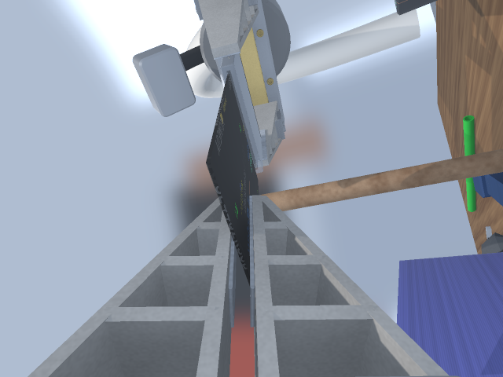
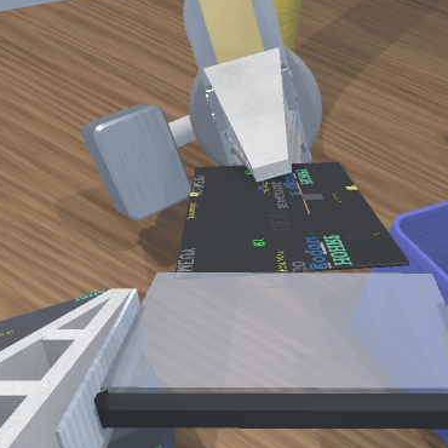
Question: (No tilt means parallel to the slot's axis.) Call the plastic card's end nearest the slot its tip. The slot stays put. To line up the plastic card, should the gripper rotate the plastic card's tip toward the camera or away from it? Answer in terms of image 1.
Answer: Rotate the tip 8° toward the camera.
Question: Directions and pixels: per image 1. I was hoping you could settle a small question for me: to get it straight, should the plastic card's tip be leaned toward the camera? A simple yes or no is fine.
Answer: Yes
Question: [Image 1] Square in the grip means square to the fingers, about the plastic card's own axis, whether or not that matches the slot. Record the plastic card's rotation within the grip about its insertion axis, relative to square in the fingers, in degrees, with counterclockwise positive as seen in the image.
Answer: +14°
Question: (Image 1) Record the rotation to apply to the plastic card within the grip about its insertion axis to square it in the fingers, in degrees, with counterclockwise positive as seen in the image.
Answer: -14°
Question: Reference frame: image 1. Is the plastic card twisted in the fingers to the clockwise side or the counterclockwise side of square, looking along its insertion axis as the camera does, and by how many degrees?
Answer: the counterclockwise side, 14 degrees
